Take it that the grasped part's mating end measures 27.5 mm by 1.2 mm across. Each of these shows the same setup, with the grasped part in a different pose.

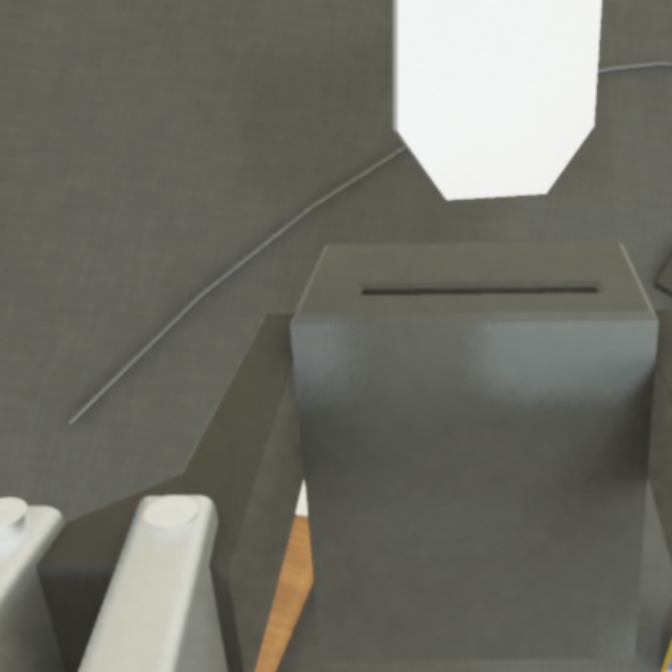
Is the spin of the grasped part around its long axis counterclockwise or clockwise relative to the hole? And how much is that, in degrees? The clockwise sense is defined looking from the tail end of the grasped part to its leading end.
31.8 degrees counterclockwise
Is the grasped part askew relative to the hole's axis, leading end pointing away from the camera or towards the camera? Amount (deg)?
6.2 degrees towards
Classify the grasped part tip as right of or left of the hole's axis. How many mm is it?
2.2 mm right
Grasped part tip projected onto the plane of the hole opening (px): (496, 287)
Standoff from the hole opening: 11.7 mm

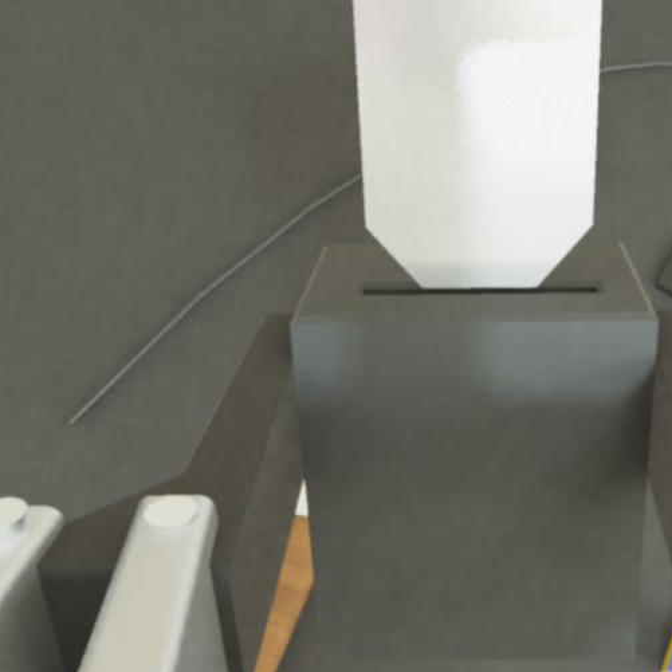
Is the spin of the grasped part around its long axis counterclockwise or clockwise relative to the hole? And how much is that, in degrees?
0.0 degrees
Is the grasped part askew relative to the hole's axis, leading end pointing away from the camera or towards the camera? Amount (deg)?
0.0 degrees
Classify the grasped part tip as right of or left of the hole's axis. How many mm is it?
0.0 mm
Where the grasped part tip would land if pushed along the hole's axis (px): (479, 287)
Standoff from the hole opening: 0.2 mm

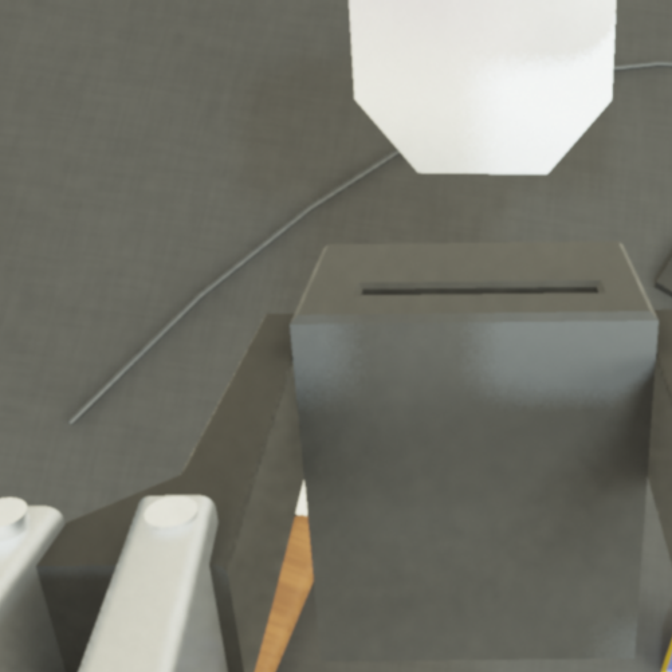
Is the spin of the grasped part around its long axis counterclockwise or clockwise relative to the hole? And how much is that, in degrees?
5.4 degrees clockwise
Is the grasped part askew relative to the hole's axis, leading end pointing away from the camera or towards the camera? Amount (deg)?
0.0 degrees
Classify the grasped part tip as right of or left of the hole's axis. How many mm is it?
0.5 mm right
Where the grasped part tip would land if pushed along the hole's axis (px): (483, 312)
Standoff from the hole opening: 16.5 mm

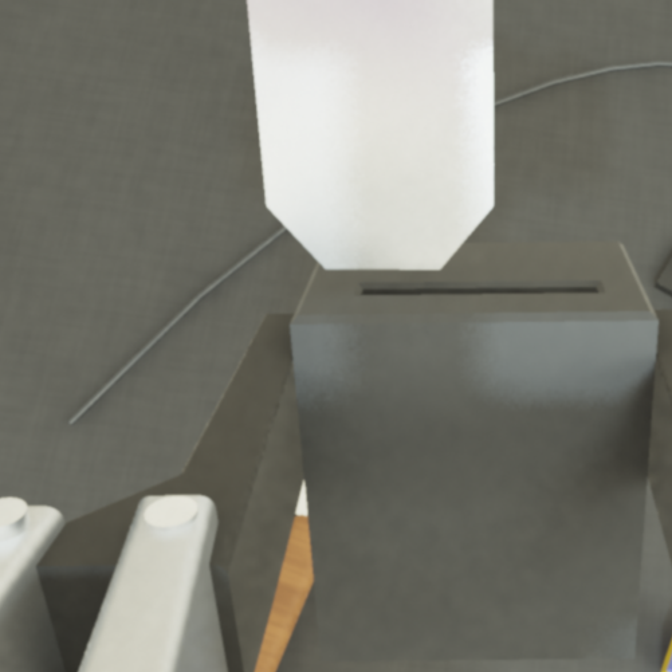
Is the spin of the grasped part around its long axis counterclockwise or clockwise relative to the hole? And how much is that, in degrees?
3.1 degrees clockwise
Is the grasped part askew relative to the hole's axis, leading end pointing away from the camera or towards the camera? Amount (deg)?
1.3 degrees towards
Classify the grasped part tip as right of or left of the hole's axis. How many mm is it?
12.0 mm left
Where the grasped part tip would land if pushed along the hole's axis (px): (384, 289)
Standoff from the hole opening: 2.7 mm

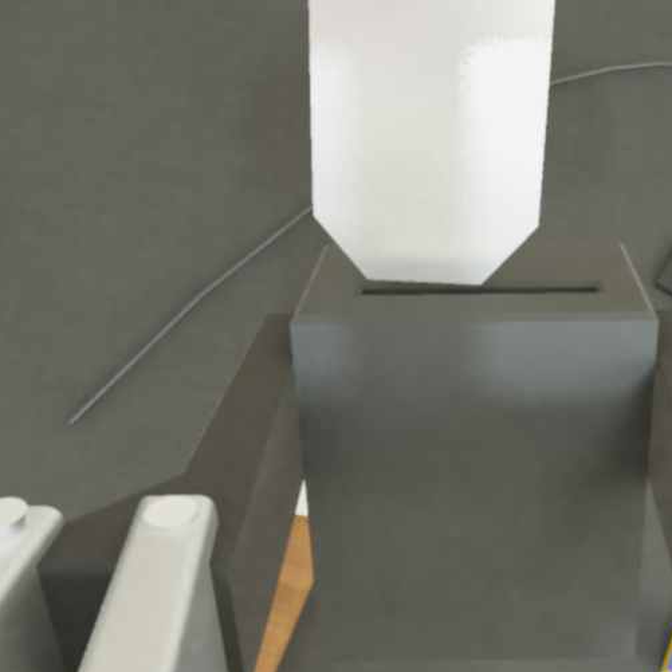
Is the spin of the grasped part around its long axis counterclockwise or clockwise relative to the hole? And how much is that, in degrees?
1.3 degrees clockwise
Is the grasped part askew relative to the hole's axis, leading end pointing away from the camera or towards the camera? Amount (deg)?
0.1 degrees towards
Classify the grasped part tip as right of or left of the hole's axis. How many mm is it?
6.9 mm left
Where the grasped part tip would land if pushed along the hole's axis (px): (424, 285)
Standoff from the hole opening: 0.5 mm

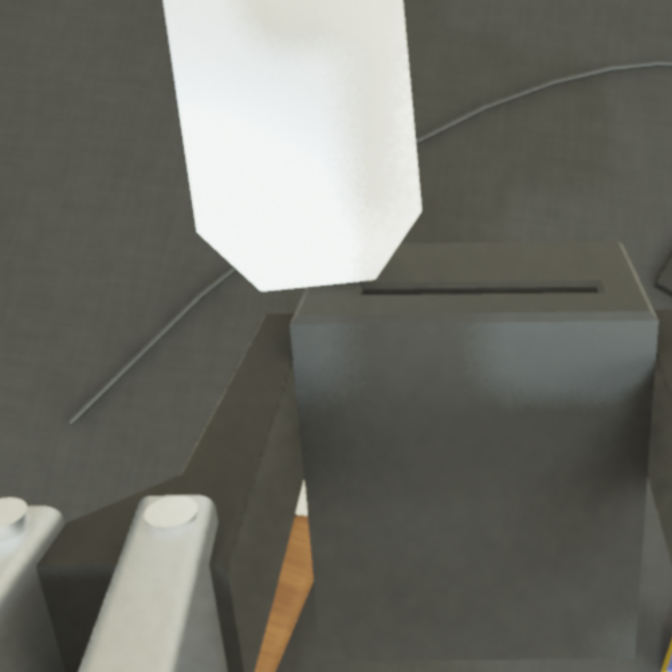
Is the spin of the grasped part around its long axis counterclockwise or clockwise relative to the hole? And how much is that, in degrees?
10.3 degrees counterclockwise
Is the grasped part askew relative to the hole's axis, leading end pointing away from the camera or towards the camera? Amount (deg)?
10.1 degrees towards
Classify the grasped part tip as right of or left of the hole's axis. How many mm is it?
20.2 mm left
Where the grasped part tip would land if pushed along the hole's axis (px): (318, 287)
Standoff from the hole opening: 0.5 mm

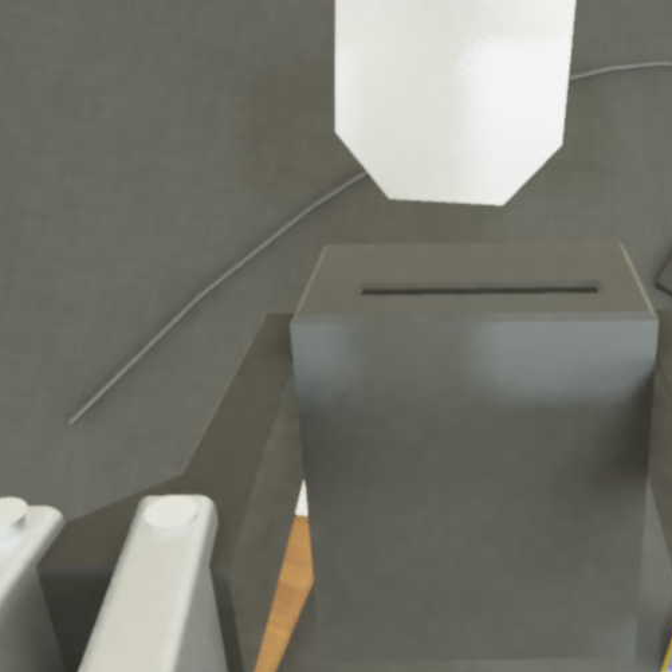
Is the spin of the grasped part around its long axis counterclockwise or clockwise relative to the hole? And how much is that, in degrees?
0.1 degrees clockwise
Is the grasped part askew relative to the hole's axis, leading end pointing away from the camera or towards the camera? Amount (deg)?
1.7 degrees away
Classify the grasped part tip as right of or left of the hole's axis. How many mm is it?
4.0 mm left
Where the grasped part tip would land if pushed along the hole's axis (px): (447, 275)
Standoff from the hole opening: 9.8 mm

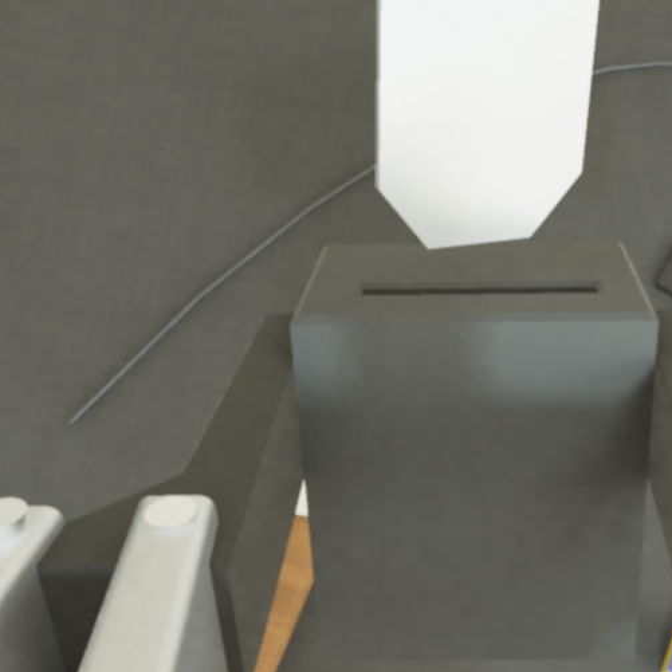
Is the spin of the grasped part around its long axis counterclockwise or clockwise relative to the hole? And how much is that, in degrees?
26.7 degrees counterclockwise
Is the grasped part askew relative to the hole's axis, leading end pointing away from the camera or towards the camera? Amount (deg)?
2.2 degrees away
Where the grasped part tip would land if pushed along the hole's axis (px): (479, 282)
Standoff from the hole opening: 5.3 mm
